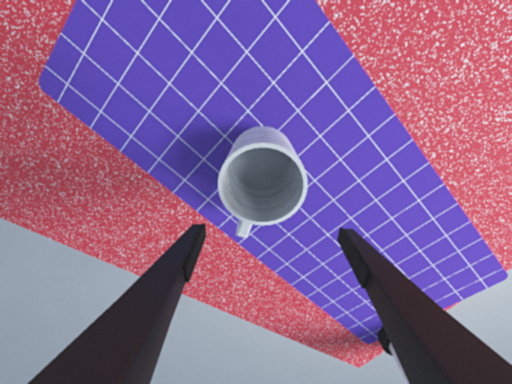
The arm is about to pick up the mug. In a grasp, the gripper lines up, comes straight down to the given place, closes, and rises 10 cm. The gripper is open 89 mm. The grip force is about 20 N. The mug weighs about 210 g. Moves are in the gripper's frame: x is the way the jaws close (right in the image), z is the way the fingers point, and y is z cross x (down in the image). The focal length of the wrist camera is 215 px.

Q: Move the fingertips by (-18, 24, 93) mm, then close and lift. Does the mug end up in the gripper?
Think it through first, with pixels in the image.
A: Open fingertips: (211, 198) and (291, 200)
Their height above the table: 43 mm
Way in: clear.
The fingers overlap it by 46 mm from their tips.
Width at the pads: 11 mm
Once gripped, the pads press on it head-on.
Weight: about 210 g
Center of mass: (260, 173), 29 mm horizontally from the middle of where it's gripped
The pads can hold that.
Answer: Yes.
